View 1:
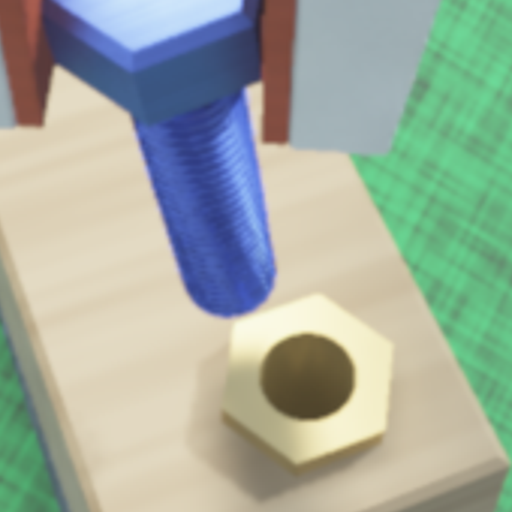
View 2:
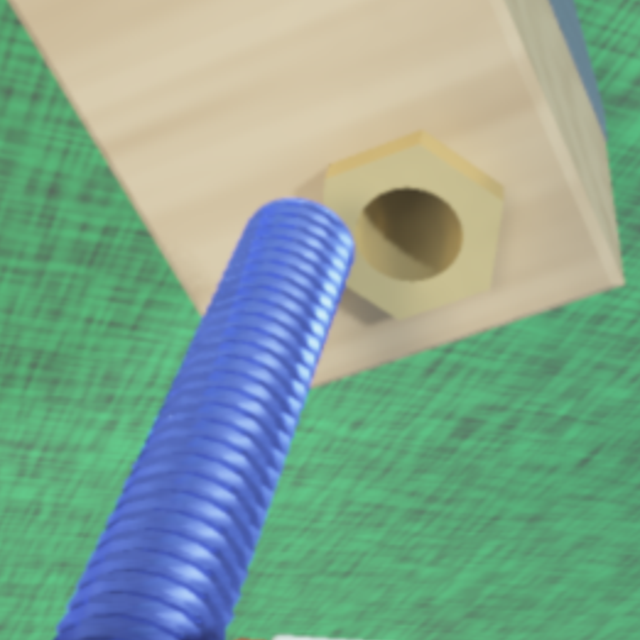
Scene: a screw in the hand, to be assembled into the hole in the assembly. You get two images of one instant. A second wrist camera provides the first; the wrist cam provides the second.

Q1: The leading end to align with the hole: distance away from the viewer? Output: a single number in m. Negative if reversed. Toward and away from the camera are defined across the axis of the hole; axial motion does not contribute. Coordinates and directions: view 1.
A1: -0.005

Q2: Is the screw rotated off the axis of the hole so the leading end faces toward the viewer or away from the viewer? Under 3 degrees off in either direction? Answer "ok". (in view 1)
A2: away

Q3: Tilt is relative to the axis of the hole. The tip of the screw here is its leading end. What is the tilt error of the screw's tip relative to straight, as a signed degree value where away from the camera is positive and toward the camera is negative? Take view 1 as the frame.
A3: +7°

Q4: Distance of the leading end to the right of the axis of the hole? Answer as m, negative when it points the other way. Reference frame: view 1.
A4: -0.009

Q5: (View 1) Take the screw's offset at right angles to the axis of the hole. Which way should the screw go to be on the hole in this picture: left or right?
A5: right
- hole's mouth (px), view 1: (308, 375)
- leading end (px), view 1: (229, 275)
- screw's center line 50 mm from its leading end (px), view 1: (167, 16)
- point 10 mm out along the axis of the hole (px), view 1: (312, 330)
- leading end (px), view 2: (300, 241)
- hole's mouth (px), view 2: (409, 235)
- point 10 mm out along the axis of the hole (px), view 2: (400, 288)
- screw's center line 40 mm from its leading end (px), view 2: (149, 617)
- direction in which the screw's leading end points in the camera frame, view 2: [0.13, -0.58, 0.80]
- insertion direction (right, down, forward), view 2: [0.04, -0.48, 0.88]
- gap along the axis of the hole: 0.011 m
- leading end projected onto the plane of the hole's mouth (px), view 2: (318, 183)
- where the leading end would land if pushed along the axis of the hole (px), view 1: (229, 327)

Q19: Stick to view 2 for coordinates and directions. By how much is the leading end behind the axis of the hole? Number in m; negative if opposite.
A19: -0.003

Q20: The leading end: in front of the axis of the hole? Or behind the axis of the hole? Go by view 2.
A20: in front
